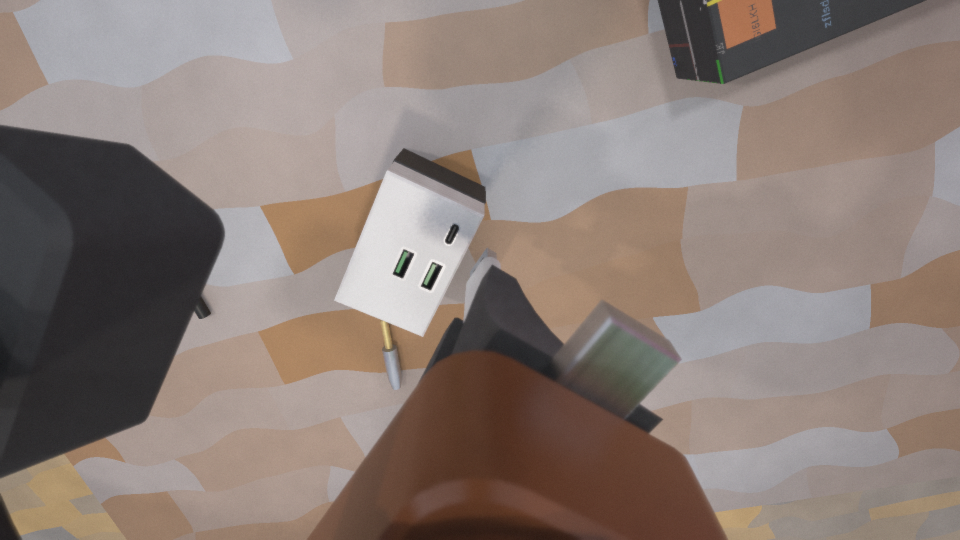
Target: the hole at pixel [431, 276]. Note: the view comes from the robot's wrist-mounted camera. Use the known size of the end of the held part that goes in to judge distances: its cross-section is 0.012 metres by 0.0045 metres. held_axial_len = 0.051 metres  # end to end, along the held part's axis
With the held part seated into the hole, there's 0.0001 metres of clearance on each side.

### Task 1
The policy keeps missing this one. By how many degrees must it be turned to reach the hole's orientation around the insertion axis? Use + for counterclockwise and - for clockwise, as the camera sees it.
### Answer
6.9°
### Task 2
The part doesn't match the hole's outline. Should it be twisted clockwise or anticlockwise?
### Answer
anticlockwise
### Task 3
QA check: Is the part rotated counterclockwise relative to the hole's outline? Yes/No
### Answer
No
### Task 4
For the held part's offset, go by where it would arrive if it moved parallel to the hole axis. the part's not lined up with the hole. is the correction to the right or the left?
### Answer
to the left
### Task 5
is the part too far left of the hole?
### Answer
no
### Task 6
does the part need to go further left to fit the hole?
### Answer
yes
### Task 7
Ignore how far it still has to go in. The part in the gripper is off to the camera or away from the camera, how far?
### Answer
To the camera, 12 mm.
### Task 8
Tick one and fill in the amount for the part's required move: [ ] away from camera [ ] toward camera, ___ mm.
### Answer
Away from camera, 12 mm
